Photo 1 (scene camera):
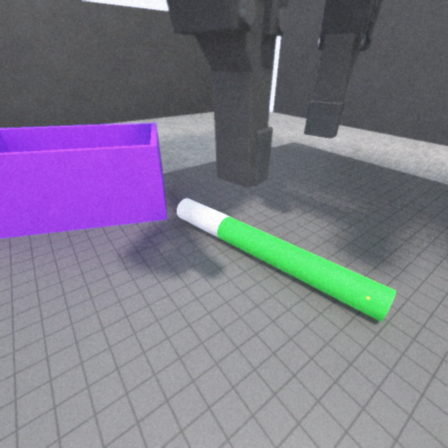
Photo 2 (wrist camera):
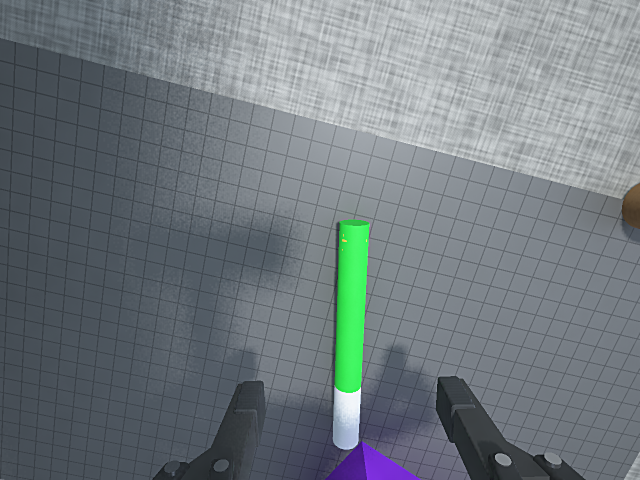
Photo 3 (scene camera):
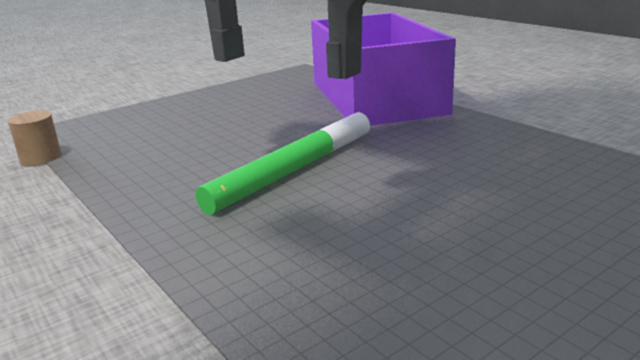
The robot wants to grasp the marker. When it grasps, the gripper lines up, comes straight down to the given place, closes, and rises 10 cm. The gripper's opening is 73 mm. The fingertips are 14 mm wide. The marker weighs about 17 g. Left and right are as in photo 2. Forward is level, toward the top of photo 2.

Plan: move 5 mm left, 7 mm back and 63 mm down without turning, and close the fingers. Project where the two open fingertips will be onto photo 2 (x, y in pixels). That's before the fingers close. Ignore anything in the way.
(271, 337) and (394, 335)

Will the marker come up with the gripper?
Yes
